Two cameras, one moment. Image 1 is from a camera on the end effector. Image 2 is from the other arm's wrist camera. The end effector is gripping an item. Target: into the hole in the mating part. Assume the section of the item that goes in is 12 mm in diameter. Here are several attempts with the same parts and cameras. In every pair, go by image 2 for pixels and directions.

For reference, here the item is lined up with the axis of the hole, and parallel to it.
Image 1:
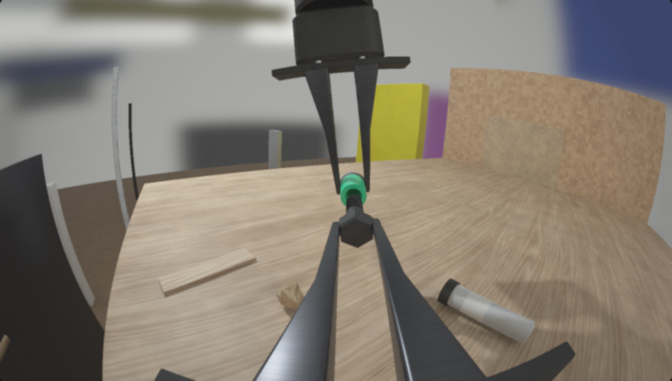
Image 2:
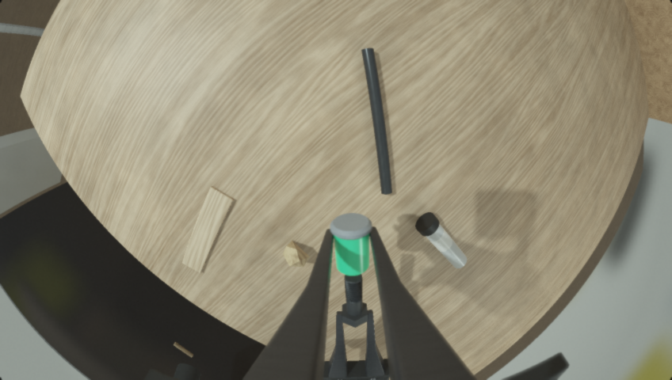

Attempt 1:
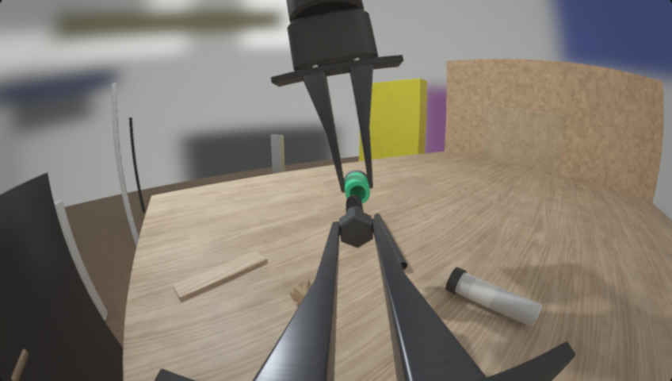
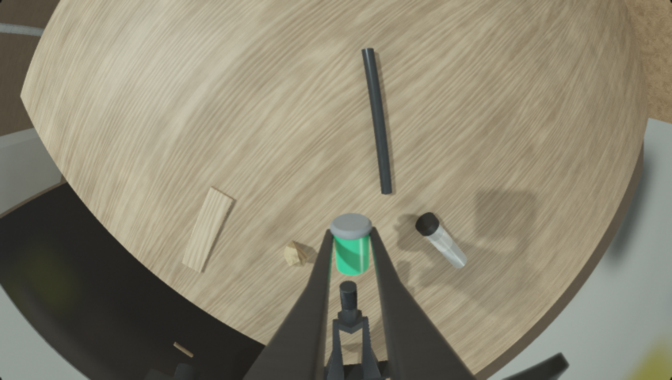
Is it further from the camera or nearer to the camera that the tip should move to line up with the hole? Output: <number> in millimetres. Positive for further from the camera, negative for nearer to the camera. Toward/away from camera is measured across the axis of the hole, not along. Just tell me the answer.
1
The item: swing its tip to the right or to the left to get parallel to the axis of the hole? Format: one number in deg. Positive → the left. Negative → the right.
0
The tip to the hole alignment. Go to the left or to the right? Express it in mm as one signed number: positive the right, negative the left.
4
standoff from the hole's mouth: 19 mm

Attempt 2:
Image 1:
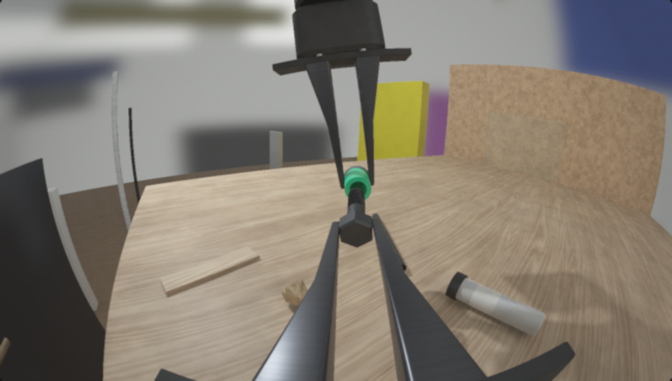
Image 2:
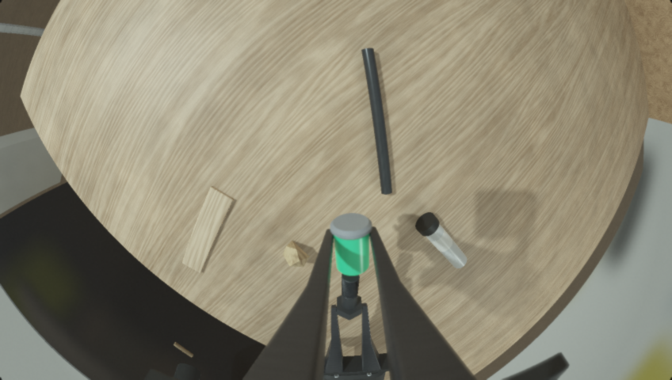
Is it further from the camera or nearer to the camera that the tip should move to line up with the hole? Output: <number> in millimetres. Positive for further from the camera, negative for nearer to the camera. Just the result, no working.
0
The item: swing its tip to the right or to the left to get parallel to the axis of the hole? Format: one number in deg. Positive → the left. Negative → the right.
3
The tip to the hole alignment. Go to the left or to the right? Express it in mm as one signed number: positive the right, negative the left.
2
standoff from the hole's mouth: 10 mm

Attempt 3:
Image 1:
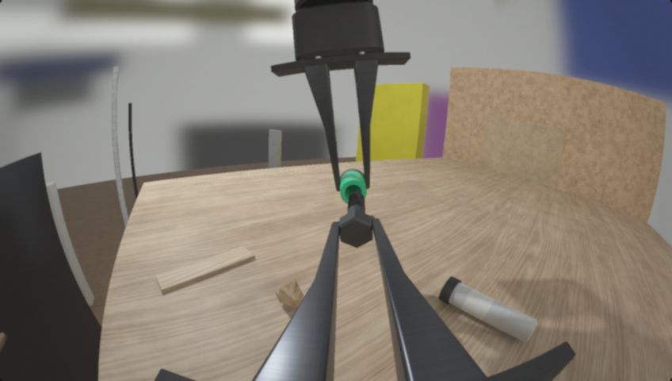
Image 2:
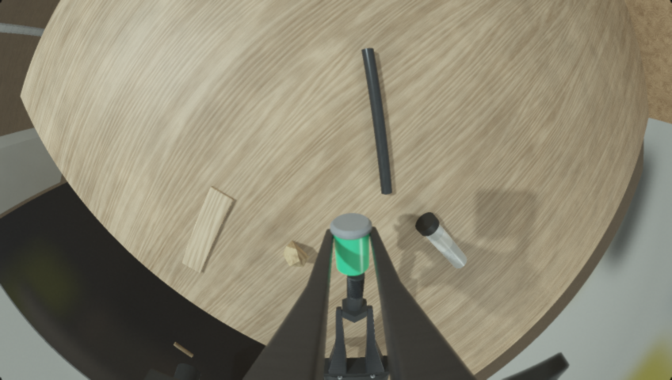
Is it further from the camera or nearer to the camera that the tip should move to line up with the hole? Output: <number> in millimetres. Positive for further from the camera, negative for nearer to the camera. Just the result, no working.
-1
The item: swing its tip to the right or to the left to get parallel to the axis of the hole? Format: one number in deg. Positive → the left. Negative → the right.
3
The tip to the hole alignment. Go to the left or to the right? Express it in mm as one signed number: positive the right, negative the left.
-2
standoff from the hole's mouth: 9 mm
